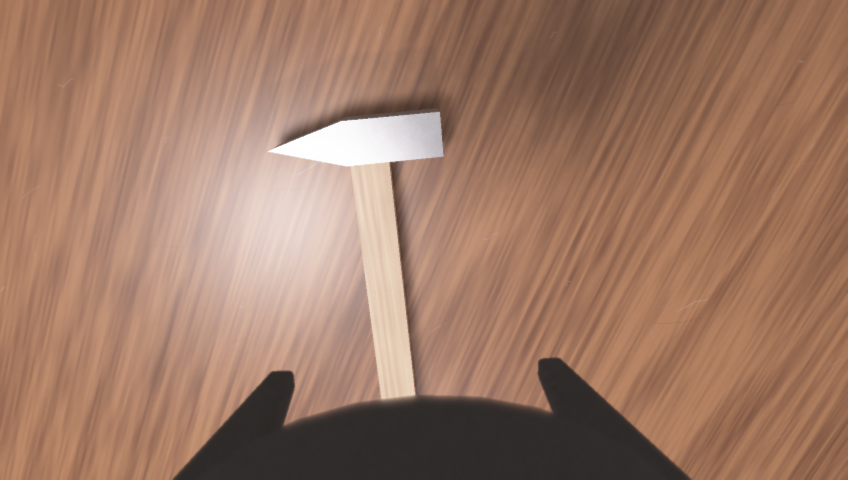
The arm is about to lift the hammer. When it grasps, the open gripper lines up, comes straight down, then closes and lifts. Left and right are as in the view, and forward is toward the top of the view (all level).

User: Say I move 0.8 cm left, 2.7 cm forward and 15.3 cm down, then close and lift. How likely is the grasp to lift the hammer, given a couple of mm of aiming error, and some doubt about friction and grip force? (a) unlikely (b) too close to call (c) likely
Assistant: c

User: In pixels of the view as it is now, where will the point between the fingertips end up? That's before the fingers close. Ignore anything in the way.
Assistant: [394, 167]

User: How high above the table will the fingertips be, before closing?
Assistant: 1.1 cm

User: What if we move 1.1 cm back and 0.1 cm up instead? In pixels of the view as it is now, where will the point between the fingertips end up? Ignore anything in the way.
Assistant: [416, 413]

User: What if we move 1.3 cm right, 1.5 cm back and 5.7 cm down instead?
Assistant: [448, 328]
